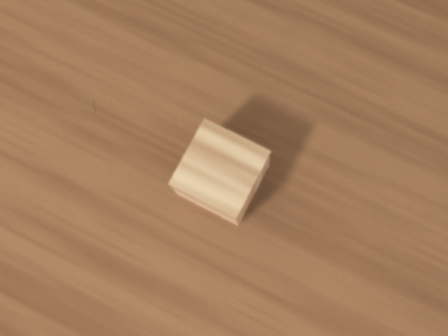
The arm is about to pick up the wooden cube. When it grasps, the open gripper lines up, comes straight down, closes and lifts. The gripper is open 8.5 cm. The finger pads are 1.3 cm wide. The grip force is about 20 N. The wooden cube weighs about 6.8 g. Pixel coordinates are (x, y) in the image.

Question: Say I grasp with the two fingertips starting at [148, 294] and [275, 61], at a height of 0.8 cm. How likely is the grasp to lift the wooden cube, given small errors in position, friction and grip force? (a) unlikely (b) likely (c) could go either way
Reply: b
